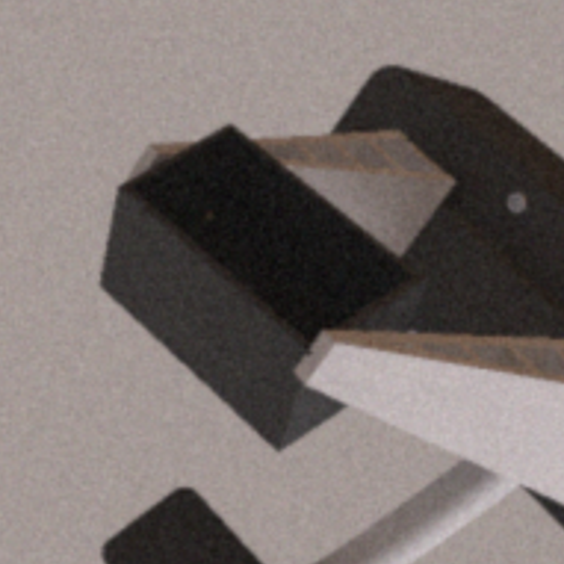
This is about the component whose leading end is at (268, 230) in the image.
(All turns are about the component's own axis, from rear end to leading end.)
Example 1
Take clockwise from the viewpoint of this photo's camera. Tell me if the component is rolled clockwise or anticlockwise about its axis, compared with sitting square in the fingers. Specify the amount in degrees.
13° anticlockwise
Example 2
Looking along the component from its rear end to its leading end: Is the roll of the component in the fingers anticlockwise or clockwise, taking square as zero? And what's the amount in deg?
13° clockwise
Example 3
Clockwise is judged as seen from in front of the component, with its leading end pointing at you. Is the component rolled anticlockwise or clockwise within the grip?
Anticlockwise
